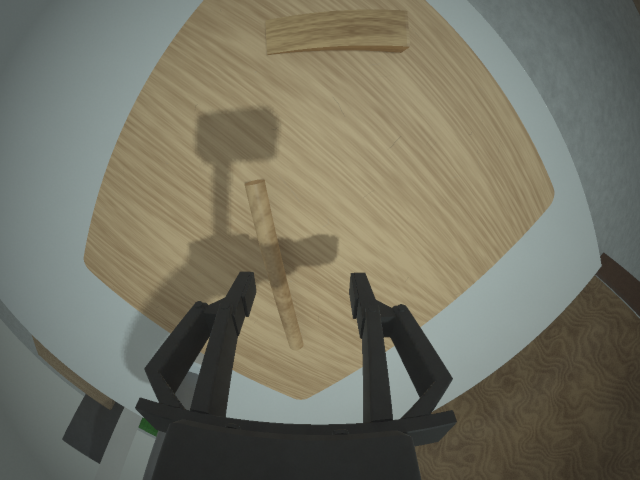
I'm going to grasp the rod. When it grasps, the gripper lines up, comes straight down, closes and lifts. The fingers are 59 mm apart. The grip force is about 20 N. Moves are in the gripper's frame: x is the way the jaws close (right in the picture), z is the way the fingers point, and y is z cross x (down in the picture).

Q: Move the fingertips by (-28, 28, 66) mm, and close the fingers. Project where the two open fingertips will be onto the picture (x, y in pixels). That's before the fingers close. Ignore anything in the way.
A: (244, 263) and (309, 264)

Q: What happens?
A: It's held firmly, and lifts cleanly.

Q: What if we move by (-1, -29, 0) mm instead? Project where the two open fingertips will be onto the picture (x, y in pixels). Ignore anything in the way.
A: (247, 241) and (350, 241)

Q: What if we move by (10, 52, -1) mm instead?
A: (277, 338) and (357, 338)

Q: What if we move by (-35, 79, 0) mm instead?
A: (228, 356) and (298, 360)

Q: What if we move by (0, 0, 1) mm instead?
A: (255, 280) and (349, 281)

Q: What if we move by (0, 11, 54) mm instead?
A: (270, 253) and (342, 254)

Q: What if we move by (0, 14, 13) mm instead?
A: (261, 287) and (346, 288)

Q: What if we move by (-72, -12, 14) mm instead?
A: (163, 252) and (238, 254)

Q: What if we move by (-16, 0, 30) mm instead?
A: (242, 257) and (322, 258)
